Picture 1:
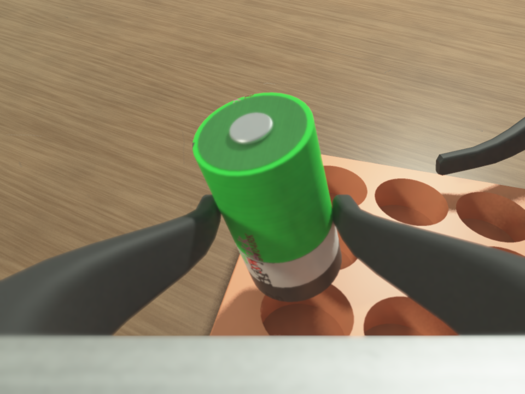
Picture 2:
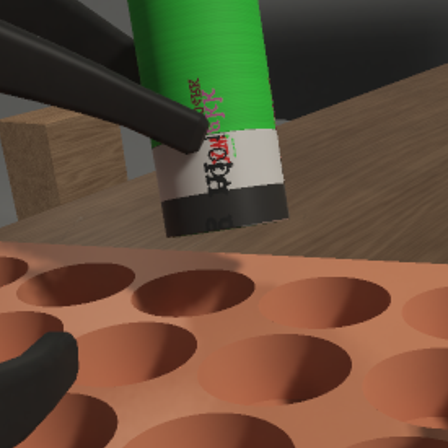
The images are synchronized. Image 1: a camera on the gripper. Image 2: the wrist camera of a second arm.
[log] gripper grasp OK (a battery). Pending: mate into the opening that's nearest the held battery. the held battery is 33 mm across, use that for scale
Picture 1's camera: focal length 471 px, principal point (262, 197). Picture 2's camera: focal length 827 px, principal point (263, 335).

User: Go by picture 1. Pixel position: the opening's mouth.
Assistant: (307, 312)
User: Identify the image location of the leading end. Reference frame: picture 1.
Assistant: (295, 261)
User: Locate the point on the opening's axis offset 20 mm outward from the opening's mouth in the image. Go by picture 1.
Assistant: (313, 276)
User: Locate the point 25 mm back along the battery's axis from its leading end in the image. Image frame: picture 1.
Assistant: (280, 216)
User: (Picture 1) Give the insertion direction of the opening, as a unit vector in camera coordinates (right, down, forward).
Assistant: [-0.04, 0.76, 0.65]
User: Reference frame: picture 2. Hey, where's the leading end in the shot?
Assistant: (228, 229)
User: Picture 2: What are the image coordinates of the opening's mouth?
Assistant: (193, 291)
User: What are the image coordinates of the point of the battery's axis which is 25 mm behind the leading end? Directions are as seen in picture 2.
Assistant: (213, 134)
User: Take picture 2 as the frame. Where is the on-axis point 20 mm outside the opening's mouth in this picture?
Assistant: (184, 220)
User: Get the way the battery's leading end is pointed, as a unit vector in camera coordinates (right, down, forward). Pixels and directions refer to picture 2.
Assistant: [0.15, 0.98, 0.14]
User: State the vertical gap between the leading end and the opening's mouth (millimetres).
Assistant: 15.6
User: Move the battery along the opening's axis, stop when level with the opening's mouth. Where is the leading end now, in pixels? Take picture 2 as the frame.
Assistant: (234, 283)
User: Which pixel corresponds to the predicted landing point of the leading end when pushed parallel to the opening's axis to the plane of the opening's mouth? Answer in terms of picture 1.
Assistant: (291, 288)
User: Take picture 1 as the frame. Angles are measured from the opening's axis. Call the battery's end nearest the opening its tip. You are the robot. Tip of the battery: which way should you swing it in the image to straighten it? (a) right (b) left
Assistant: b
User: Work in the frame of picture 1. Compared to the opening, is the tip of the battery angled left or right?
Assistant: Right.
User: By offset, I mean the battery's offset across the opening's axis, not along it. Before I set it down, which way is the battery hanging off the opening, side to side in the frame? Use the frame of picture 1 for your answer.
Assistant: Left
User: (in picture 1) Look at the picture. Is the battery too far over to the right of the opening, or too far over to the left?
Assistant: left
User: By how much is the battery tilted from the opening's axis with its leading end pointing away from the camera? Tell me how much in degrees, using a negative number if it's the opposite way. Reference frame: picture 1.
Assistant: 9
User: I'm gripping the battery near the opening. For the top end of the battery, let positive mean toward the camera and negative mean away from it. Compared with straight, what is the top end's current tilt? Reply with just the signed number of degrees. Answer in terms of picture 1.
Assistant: 9
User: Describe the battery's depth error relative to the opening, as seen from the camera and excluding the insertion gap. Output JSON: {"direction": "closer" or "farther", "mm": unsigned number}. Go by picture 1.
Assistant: {"direction": "farther", "mm": 9.3}
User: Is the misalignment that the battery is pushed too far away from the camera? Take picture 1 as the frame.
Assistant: Yes
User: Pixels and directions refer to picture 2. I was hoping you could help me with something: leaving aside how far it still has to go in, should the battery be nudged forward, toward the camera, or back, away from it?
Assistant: forward
